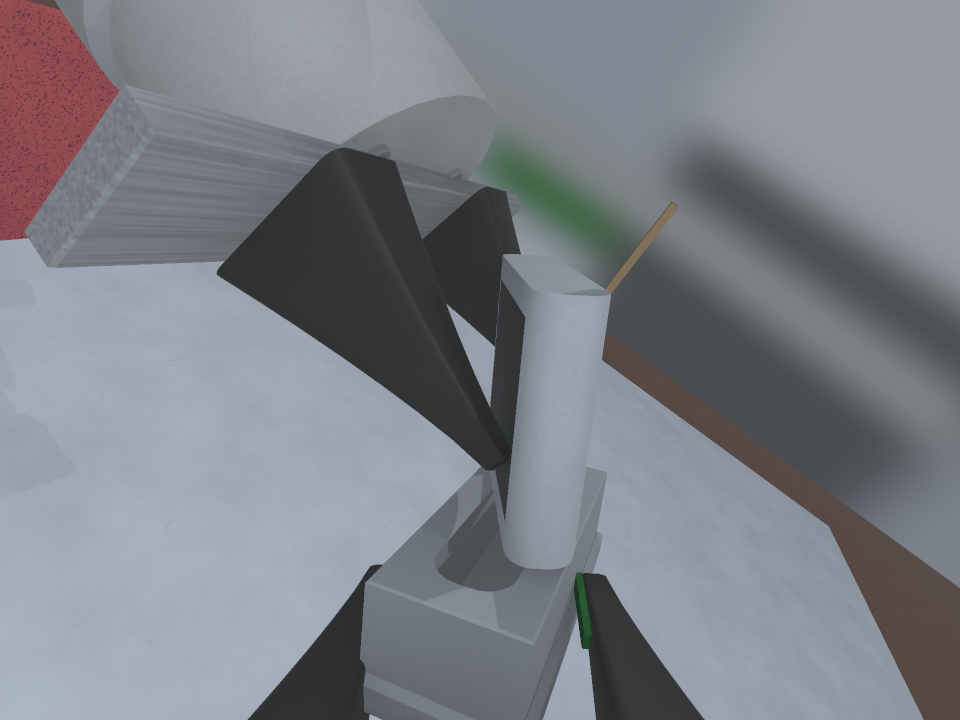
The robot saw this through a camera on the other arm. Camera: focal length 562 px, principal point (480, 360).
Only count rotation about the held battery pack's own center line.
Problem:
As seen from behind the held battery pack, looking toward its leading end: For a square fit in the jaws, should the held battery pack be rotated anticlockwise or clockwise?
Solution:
clockwise

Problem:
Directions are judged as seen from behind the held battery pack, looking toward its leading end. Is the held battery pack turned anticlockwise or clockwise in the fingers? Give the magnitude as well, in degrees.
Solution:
anticlockwise, 25°

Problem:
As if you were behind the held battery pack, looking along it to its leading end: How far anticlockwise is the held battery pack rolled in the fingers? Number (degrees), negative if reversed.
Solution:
25

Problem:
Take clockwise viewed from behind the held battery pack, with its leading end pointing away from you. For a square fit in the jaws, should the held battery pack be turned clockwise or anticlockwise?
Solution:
clockwise
